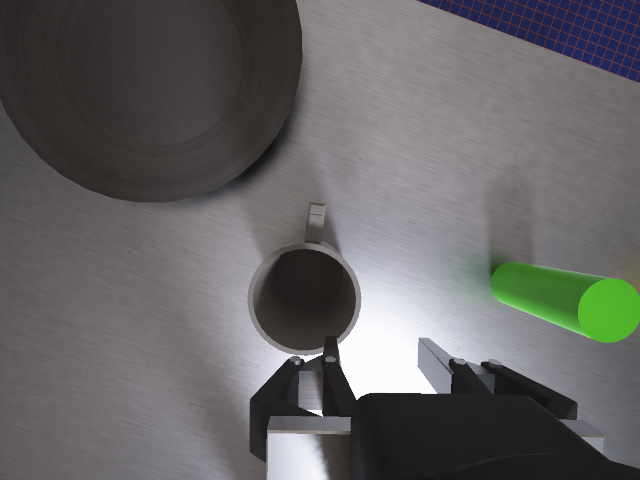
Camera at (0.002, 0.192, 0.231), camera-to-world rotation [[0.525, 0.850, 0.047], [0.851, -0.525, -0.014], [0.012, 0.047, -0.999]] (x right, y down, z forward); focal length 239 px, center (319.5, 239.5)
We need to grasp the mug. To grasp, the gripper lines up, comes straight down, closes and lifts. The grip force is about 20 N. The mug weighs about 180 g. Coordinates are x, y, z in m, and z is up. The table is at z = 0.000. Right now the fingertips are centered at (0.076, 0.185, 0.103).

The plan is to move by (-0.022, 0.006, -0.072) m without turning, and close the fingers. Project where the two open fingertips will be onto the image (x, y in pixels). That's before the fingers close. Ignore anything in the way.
(321, 282) and (374, 283)

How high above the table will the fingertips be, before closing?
0.030 m

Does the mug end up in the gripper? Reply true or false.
true

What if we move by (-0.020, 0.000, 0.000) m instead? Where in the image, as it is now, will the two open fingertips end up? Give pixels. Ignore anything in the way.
(317, 321) and (399, 322)

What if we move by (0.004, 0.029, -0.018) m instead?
(377, 316) and (448, 318)
